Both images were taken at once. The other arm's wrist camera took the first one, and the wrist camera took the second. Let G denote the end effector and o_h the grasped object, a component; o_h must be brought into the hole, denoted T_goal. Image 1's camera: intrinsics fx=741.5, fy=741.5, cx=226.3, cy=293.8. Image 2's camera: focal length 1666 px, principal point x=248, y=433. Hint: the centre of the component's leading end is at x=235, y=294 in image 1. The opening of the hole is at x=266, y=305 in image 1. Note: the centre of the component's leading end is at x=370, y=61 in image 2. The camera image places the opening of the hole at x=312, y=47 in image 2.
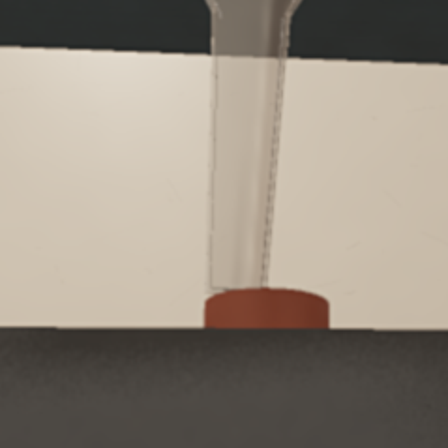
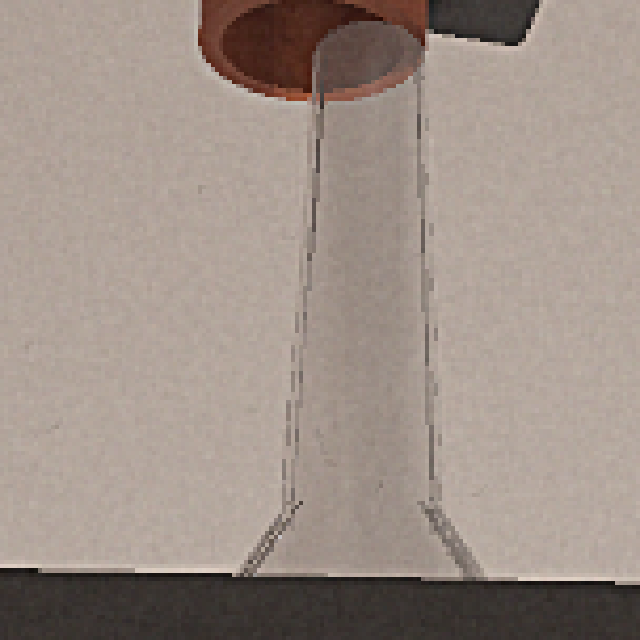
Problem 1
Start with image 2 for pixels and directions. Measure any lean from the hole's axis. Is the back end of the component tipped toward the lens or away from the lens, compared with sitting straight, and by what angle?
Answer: Toward the lens, 14°

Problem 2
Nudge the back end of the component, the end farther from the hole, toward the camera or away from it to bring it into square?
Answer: Away from it

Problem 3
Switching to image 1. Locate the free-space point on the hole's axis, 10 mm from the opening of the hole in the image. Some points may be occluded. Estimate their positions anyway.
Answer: x=266, y=247

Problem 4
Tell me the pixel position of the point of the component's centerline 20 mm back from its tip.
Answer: x=242, y=172

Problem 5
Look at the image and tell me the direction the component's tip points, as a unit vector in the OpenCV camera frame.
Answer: [-0.06, 1.00, -0.04]

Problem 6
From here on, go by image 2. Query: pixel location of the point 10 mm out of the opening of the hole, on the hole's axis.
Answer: x=307, y=149

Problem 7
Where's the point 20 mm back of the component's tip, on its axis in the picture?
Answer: x=367, y=243

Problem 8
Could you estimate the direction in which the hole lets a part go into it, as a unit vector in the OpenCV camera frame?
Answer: [0.05, -0.96, 0.28]

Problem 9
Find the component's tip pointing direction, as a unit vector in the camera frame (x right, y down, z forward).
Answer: [0.05, -0.86, 0.50]

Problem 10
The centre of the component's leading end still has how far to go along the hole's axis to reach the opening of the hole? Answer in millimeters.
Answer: 1 mm

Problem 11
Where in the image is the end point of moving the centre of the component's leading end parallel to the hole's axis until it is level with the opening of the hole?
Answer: x=370, y=48

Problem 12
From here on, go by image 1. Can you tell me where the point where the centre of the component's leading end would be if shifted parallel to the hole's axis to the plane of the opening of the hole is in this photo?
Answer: x=235, y=302

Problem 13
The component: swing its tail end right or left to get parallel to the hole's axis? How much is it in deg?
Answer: 3 degrees left

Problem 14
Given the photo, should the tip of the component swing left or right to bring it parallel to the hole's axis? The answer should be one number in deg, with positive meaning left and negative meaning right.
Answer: -3
